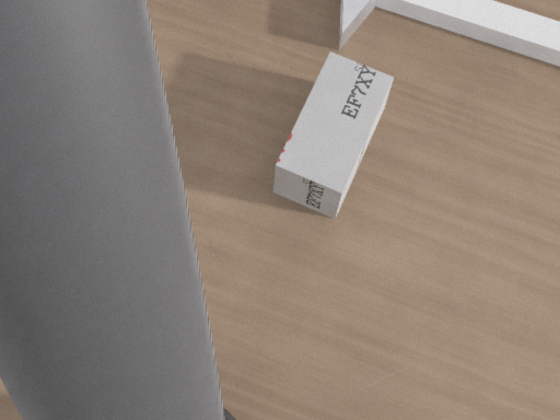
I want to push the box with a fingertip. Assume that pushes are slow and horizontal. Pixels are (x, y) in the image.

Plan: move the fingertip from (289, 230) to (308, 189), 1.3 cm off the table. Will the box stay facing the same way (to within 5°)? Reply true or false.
true
